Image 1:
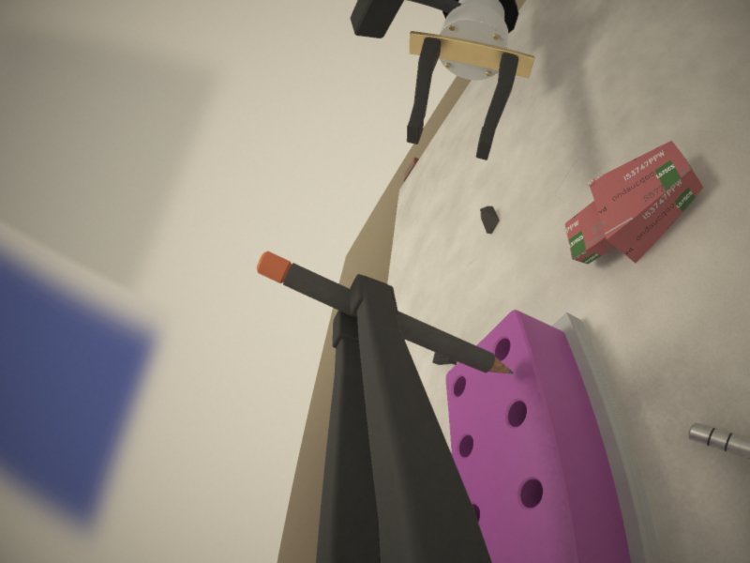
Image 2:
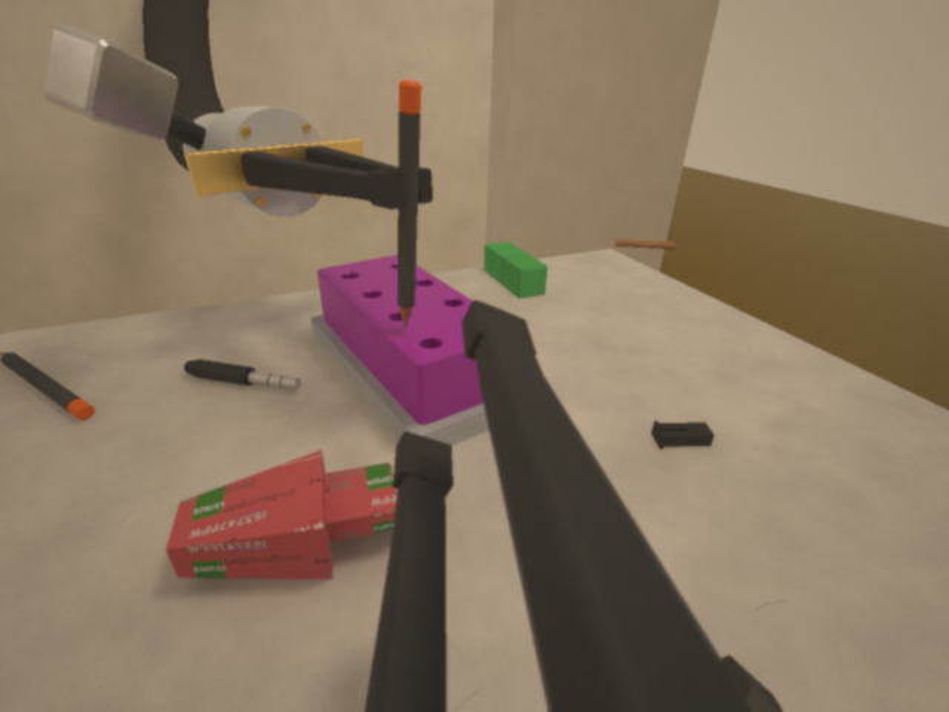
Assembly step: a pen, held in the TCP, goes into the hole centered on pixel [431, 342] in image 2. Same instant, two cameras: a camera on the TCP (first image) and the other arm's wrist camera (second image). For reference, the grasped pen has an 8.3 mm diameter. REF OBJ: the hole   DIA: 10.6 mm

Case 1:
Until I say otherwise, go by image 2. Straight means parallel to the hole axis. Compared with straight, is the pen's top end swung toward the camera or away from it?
The top end is swung toward the camera.

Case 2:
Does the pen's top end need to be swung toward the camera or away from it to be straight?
The top end needs to be swung away from the camera.

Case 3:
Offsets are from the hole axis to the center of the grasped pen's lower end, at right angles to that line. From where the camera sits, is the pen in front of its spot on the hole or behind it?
behind

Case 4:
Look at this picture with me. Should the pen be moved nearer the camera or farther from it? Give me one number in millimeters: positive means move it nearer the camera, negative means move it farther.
+12.7 mm
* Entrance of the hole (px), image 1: [501, 348]
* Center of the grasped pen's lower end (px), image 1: [512, 373]
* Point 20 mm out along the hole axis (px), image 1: [465, 335]
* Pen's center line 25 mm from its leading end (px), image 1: [463, 352]
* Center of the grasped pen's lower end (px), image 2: [405, 327]
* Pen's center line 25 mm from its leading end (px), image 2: [406, 280]
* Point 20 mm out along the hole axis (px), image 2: [430, 302]
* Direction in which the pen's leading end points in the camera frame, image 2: [-0.09, 0.82, 0.57]
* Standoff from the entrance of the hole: 1.6 mm
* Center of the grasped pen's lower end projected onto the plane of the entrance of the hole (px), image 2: [405, 330]
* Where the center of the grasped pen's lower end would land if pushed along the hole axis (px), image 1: [515, 373]

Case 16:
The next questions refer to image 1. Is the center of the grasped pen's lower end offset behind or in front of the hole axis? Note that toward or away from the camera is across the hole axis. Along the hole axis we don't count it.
In front

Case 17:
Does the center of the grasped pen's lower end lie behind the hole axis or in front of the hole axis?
In front

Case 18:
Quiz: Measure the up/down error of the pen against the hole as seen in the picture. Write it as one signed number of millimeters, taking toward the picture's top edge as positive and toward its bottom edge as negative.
-8.0 mm
